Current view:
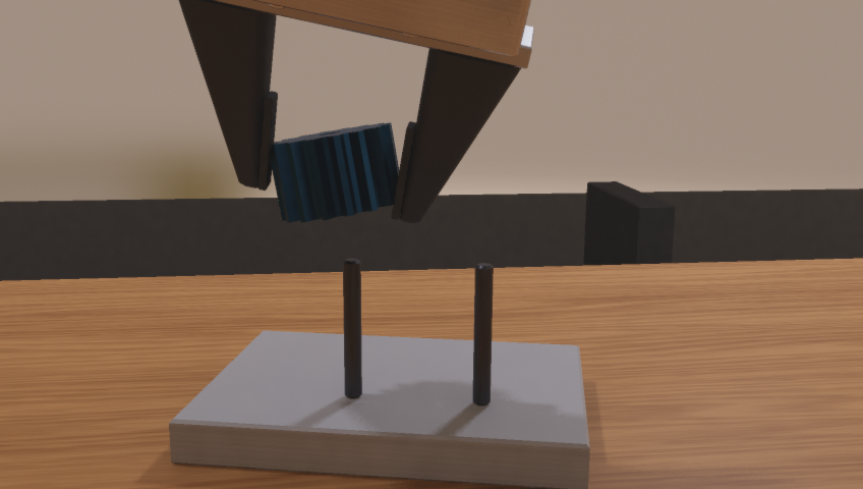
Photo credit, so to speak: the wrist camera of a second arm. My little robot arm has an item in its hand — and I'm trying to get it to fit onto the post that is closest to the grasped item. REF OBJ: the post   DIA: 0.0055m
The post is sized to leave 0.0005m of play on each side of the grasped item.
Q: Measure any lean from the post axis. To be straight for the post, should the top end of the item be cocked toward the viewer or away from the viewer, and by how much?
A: Toward the viewer, 2°
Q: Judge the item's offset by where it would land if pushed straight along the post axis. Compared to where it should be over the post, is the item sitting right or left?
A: left
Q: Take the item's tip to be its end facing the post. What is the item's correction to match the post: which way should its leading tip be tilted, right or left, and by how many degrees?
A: Left, 10 degrees
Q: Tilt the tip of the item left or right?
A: Left
